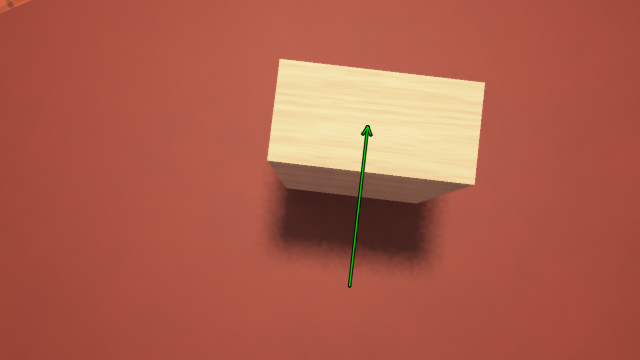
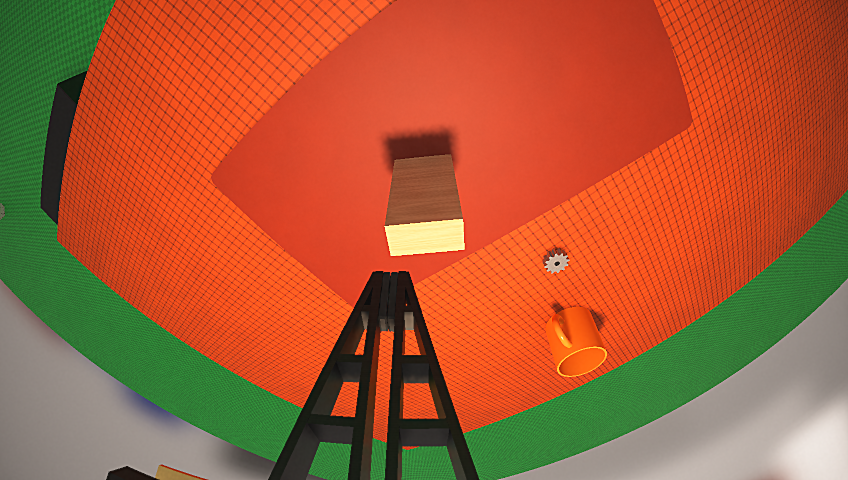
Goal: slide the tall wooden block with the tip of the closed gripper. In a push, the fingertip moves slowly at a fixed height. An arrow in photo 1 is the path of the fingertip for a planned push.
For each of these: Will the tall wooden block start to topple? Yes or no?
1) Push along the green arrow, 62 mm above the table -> Yes
